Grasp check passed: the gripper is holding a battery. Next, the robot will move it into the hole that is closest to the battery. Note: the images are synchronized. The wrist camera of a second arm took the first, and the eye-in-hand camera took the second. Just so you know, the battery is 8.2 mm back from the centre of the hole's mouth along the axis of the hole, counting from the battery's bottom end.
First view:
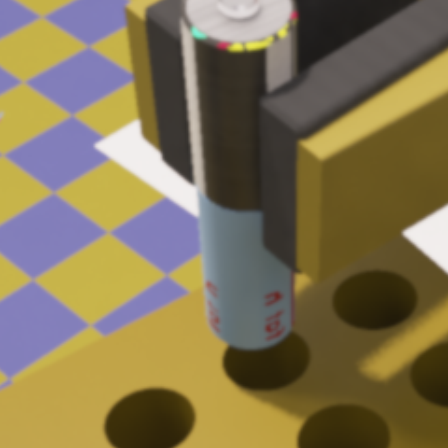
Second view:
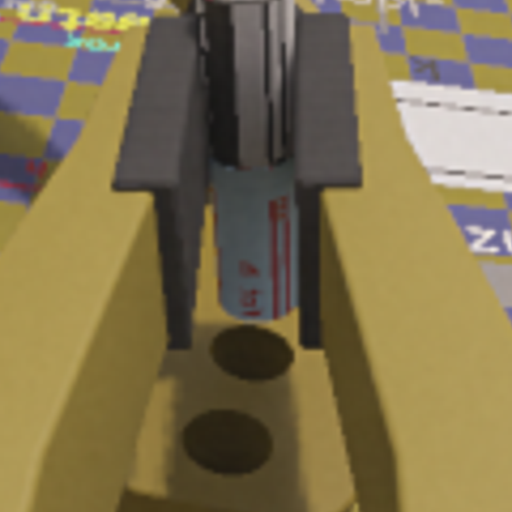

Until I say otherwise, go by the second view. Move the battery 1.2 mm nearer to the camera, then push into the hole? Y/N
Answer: No. Swing the battery's top 9 degrees to the right, pivoting on its bottom. Then make that move, and push it straight in.
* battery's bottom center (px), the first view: [251, 316]
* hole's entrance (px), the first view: [266, 358]
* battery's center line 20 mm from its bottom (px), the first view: [246, 196]
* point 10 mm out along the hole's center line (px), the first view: [256, 299]
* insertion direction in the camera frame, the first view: [0.05, 0.62, 0.78]
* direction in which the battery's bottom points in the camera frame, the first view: [-0.06, 0.53, 0.85]
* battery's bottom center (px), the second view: [259, 298]
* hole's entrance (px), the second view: [252, 352]
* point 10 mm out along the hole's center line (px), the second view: [261, 294]
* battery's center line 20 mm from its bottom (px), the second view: [253, 167]
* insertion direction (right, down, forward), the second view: [-0.14, 0.84, 0.52]
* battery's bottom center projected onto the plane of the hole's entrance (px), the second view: [251, 346]
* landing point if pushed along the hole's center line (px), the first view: [259, 363]
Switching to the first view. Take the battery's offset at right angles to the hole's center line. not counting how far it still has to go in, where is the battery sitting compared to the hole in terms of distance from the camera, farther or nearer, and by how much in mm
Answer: nearer, 0.7 mm
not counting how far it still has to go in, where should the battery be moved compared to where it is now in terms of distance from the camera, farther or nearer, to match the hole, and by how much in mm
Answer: farther, 0.7 mm
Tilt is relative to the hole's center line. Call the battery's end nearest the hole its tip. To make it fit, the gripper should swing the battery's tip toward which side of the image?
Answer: Right
